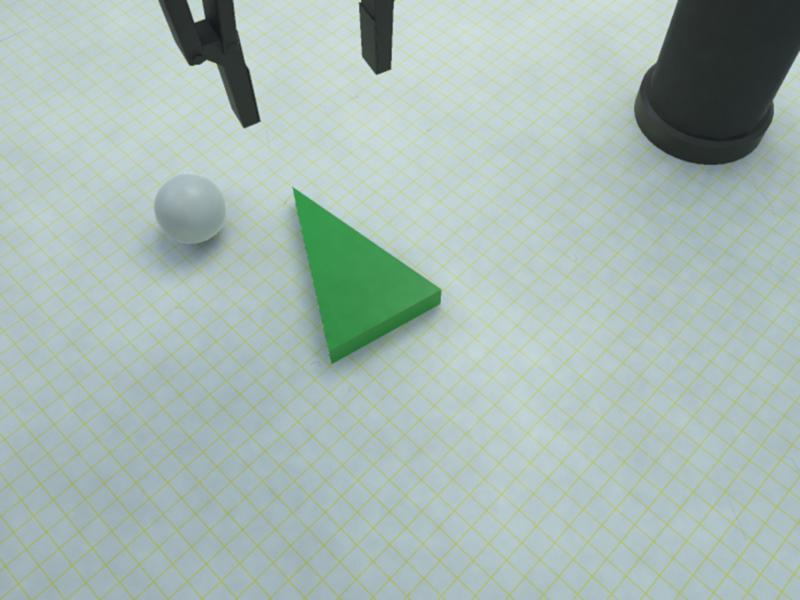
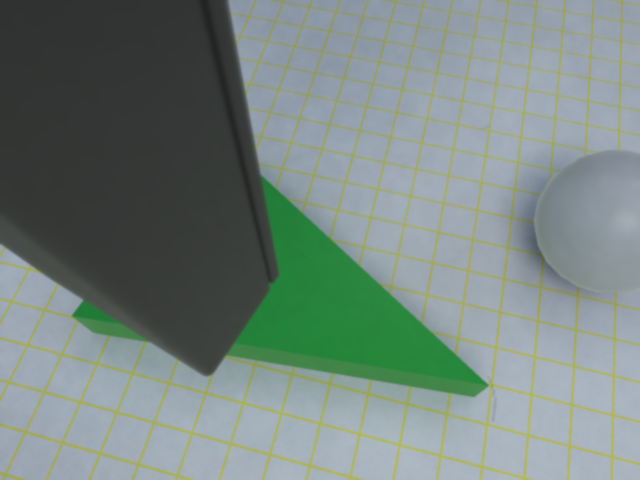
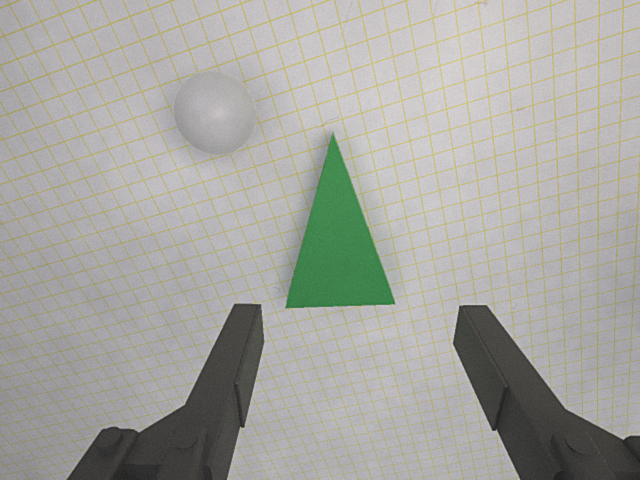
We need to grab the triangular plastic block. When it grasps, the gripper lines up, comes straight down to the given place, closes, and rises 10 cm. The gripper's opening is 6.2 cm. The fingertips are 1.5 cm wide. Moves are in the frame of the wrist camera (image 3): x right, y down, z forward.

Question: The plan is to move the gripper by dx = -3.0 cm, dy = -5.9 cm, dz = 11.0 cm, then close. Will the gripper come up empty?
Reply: Yes

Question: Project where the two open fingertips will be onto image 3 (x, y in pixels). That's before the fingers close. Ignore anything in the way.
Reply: (242, 189) and (342, 188)

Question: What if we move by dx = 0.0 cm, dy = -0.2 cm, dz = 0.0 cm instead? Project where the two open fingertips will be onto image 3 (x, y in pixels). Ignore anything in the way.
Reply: (263, 316) and (455, 317)

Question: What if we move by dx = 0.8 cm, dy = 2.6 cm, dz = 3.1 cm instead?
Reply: (295, 369) and (448, 370)

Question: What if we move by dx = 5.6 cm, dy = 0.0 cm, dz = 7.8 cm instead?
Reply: (391, 290) and (508, 291)

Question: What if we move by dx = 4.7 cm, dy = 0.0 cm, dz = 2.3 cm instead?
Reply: (392, 310) and (555, 311)
